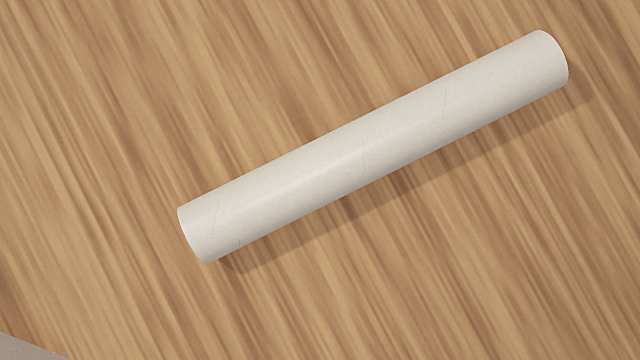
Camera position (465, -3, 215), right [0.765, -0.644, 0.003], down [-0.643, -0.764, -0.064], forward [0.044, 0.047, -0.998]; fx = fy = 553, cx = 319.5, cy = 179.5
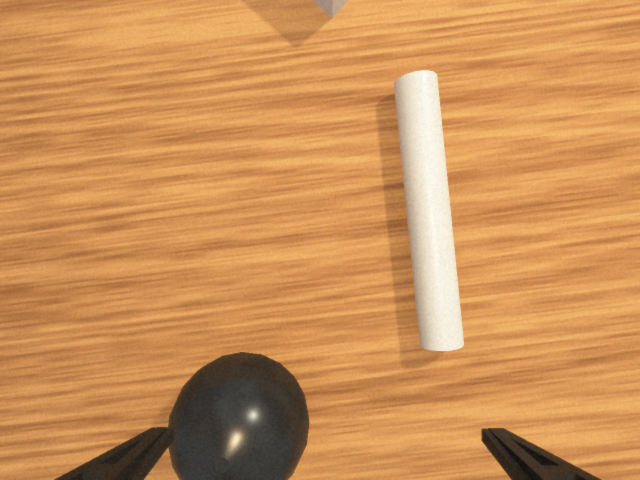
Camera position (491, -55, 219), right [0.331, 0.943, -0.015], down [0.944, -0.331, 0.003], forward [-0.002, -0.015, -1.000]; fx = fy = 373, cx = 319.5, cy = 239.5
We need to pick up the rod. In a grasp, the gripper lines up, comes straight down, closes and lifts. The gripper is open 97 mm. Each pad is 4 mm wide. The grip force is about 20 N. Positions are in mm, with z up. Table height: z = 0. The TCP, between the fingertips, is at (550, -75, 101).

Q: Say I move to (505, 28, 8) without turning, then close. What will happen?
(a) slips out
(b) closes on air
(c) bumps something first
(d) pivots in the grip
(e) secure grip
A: e
